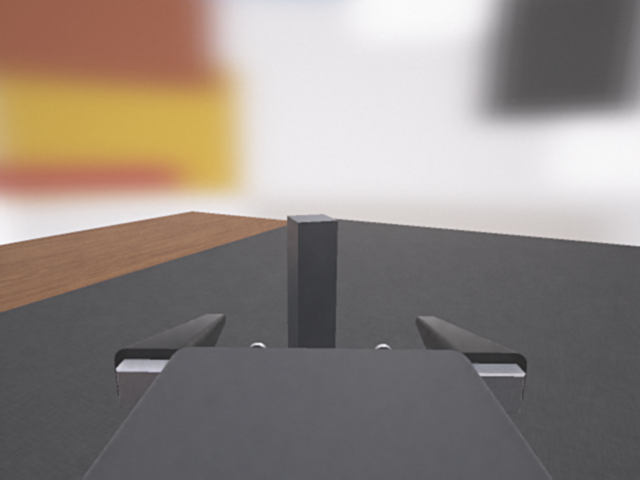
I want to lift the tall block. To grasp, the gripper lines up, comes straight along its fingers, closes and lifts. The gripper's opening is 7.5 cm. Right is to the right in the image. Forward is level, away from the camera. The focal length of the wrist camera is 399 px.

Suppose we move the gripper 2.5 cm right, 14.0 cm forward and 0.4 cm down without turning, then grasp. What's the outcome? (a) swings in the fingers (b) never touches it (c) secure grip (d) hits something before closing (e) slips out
d

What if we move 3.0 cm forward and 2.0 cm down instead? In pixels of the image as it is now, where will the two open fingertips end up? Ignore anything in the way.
[242, 332] and [398, 334]

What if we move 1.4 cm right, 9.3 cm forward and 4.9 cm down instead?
[282, 330] and [398, 331]
